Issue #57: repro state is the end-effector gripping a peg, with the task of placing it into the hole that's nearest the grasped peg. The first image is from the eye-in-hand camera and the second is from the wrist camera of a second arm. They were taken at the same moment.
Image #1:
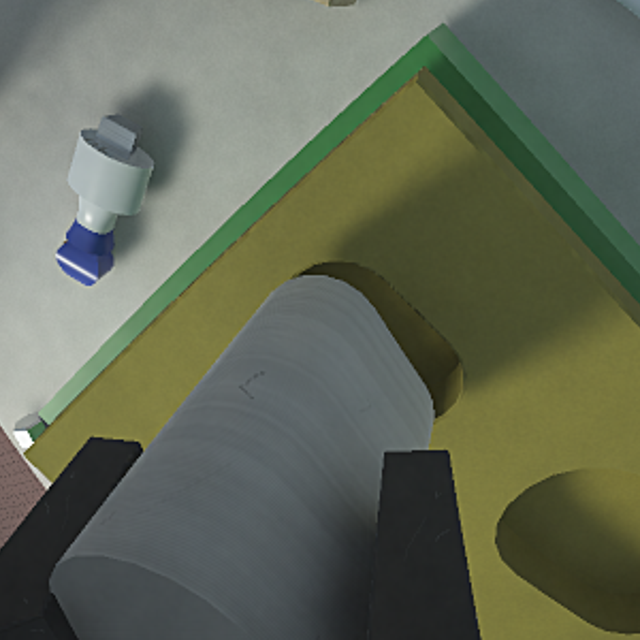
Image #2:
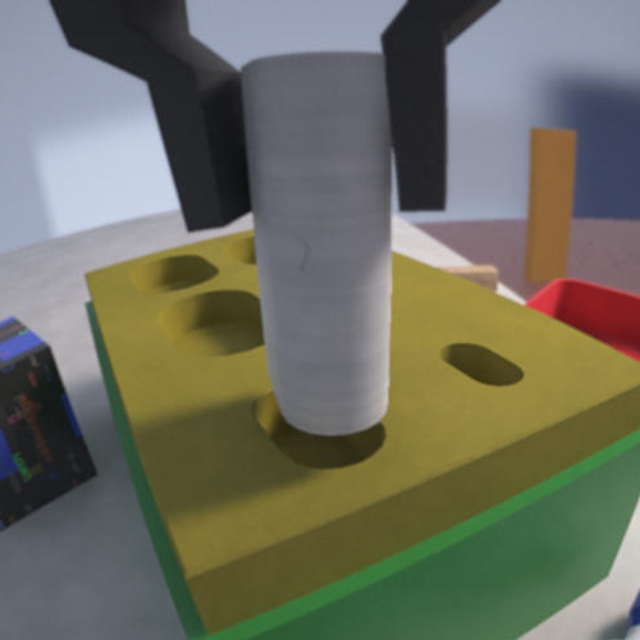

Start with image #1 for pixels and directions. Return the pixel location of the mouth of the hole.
(372, 349)
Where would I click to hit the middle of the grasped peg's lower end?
(346, 372)
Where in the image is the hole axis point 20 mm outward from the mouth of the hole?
(353, 415)
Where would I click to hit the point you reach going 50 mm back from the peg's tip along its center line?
(244, 609)
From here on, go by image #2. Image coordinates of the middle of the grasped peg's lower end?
(324, 384)
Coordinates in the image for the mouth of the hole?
(314, 418)
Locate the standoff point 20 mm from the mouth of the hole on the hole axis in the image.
(305, 330)
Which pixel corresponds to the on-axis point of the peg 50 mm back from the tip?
(312, 123)
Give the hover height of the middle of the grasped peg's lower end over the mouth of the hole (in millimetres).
8.6 mm
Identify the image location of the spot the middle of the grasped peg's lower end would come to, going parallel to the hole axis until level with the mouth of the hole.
(327, 420)
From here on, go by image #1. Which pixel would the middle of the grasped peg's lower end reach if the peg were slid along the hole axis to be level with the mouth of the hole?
(355, 346)
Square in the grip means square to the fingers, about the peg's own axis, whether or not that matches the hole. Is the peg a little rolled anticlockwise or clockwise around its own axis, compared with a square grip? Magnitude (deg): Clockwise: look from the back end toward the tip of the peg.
Anticlockwise, 27 deg
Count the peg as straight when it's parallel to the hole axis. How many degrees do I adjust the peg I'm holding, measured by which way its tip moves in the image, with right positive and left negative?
-3°
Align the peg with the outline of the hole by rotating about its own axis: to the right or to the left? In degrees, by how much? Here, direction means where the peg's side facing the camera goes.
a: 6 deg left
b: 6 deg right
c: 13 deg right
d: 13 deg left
d
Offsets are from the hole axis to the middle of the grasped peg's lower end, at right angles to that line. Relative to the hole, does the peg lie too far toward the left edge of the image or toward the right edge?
It lies too far toward the left edge.
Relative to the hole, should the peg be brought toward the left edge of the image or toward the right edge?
It should be brought toward the right edge.
